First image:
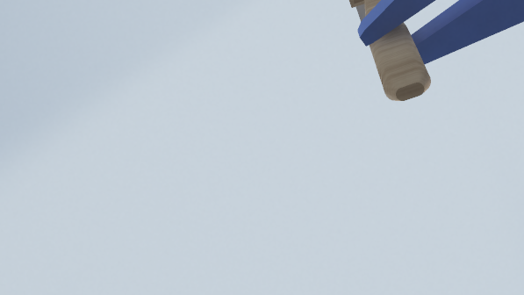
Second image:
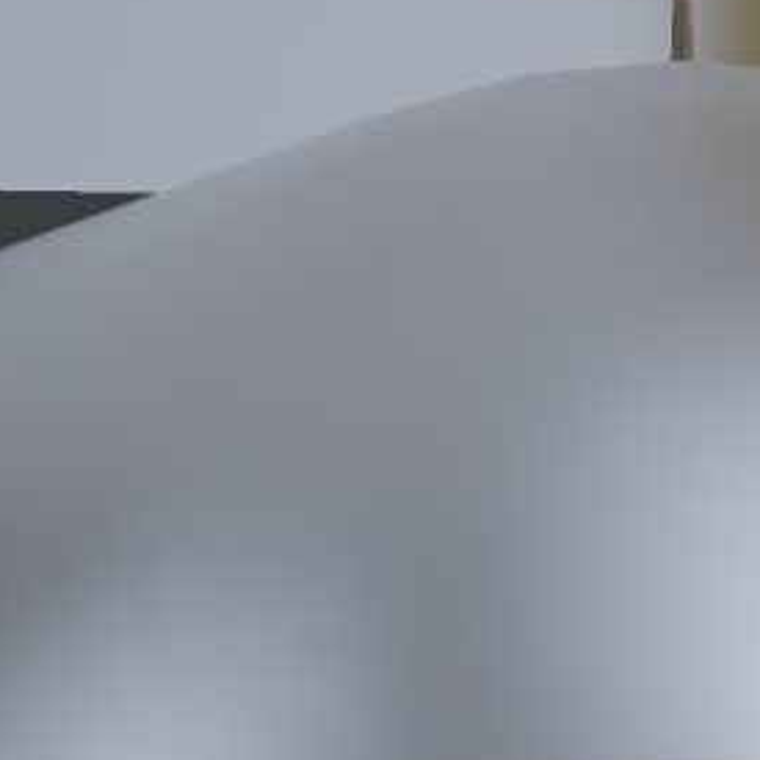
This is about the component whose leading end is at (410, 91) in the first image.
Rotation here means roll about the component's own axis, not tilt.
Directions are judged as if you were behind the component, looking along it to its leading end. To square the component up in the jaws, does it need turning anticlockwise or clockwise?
clockwise

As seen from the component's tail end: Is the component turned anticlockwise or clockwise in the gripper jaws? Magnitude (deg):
anticlockwise, 17°

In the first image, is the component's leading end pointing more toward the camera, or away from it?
toward
